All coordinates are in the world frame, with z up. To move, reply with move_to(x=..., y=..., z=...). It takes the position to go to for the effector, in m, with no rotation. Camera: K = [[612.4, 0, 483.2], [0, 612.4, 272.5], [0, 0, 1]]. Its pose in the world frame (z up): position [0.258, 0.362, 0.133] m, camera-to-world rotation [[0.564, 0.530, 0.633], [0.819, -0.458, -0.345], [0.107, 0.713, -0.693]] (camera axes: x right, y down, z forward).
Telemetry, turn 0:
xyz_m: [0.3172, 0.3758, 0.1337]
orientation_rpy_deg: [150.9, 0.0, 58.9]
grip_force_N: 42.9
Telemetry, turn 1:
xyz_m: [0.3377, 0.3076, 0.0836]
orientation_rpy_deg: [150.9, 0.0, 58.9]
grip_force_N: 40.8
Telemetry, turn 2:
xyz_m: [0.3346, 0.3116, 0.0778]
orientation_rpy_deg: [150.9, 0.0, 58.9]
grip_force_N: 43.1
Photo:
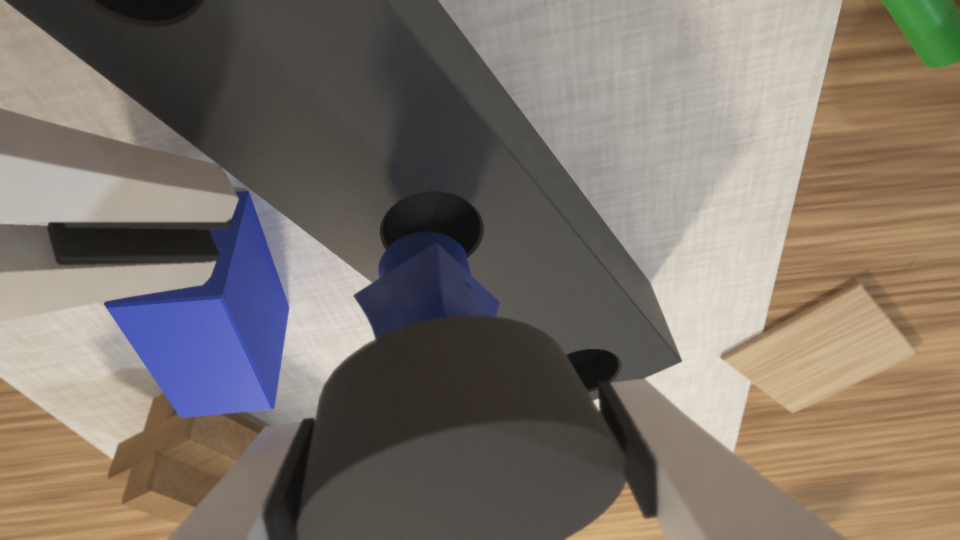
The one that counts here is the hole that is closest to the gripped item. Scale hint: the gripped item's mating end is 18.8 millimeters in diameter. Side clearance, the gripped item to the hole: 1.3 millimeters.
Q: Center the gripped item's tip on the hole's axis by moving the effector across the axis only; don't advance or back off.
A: move_to(x=0.3347, y=0.3145, z=0.0778)
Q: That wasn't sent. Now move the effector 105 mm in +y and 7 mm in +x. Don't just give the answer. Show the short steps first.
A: Now at [0.3346, 0.3116, 0.0778]
Move by [0.0070, 0.1050, 0.0000]
x: 0.3346 + 0.0070 = 0.3416
y: 0.3116 + 0.1050 = 0.4166
z: 0.0778 + 0.0000 = 0.0778
=> move_to(x=0.3416, y=0.4166, z=0.0778)
